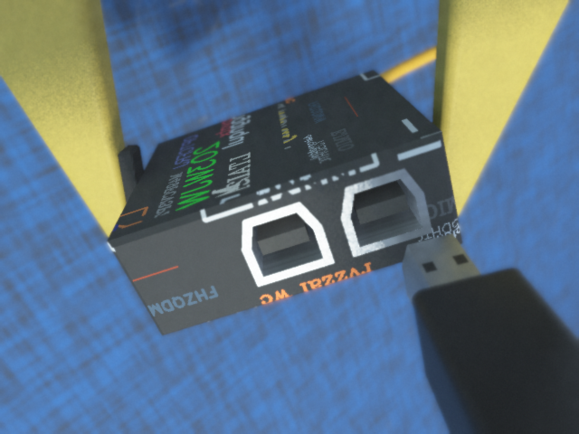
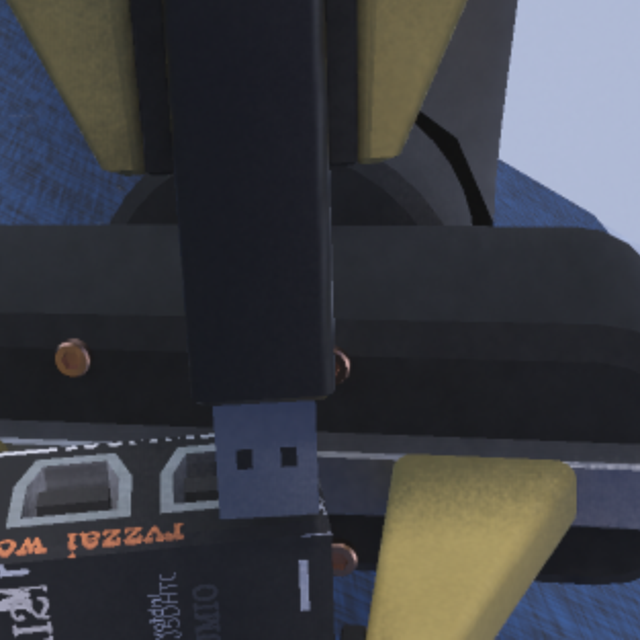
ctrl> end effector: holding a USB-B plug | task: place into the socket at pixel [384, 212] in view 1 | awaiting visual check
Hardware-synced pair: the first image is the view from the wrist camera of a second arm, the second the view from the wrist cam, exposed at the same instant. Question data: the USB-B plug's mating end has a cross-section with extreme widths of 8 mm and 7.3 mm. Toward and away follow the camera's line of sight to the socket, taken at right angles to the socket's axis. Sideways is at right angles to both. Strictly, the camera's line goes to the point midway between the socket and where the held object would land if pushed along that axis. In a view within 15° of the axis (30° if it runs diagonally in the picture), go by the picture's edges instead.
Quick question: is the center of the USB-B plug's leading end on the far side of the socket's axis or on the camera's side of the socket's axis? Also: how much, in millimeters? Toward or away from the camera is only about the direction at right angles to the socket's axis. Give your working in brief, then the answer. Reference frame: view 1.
View 1: tip at [432, 262], socket at [384, 212]
View 2: tip at [268, 491], socket at [219, 474]
Let g be the gap along the axis, d the offset away from view 1's camera, and s the offset to the right in view 1
s ≈ 2.3 mm
In view 1 it looks 8.3 mm out along the axis: 0.5 g + 0.87 d - 0.03 s = 8.3
In view 2 it looks -1.7 mm out along the axis: 0.83 g - 0.55 d + 0.13 s = -1.7
Solving: g = 2.9 mm, d = 8.0 mm
Final answer: far side, 8.0 mm

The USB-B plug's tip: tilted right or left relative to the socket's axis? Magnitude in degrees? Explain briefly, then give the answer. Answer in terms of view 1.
Tip at [432, 262]
20 mm back along its center line: [502, 380]
If it were straight, that would be at [502, 380]
The difference has a component of 0.0 px right
At about 11.38 px/mm, that's 0.0 / 11.38 = 0.0 mm
Its tail end leans asin(0.0 / 20) = 0° that way
Final answer: 0 degrees
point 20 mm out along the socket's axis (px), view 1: [435, 312]
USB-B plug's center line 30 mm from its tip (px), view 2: [251, 151]
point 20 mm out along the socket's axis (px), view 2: [205, 272]
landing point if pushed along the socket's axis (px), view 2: [269, 521]
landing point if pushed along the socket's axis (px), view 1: [425, 250]
